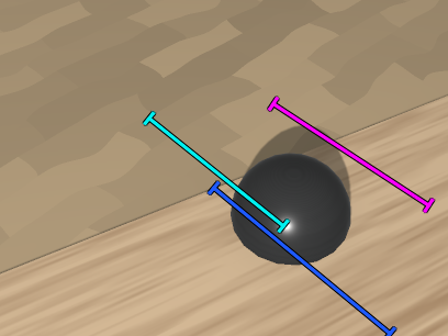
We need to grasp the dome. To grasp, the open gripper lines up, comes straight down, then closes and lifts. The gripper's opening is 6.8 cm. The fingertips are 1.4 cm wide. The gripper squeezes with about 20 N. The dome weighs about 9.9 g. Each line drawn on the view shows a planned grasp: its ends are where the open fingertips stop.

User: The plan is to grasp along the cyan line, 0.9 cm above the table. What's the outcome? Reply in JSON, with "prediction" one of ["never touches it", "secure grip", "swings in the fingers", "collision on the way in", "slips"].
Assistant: {"prediction": "collision on the way in"}
